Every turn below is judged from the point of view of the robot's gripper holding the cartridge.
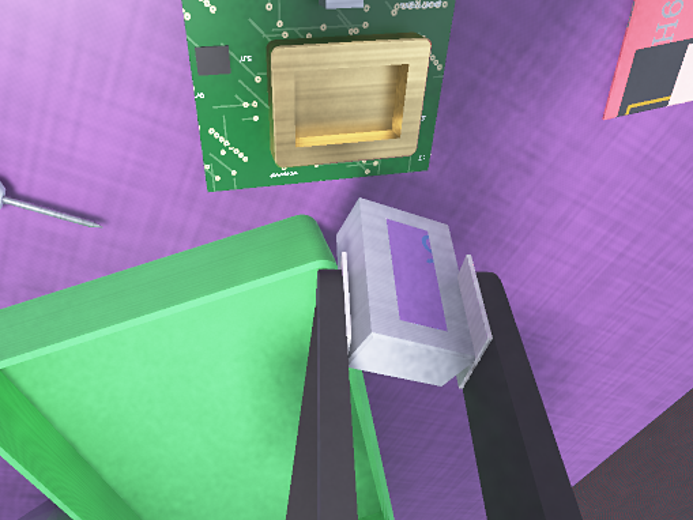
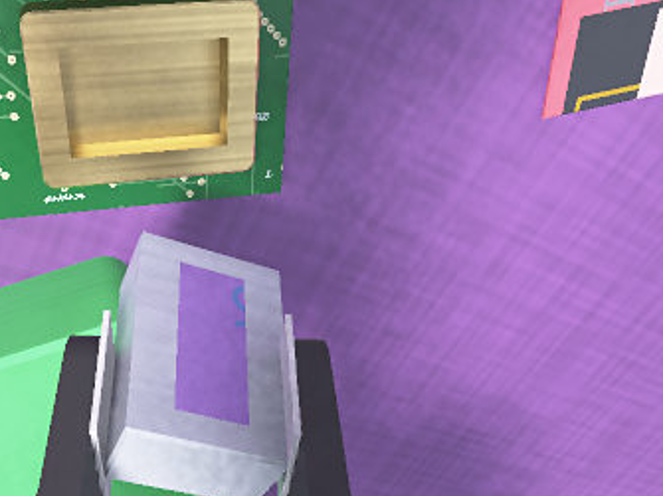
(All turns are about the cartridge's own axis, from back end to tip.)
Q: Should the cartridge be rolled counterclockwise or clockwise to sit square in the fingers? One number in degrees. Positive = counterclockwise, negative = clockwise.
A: +20
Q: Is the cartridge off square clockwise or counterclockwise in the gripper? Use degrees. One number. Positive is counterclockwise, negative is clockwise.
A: -20
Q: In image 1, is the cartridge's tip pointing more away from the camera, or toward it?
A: away
